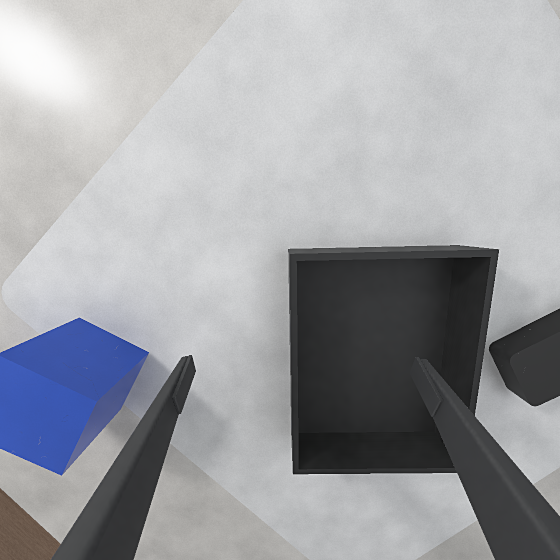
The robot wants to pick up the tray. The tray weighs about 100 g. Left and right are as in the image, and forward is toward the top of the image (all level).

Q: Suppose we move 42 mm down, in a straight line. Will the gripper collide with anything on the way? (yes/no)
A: no
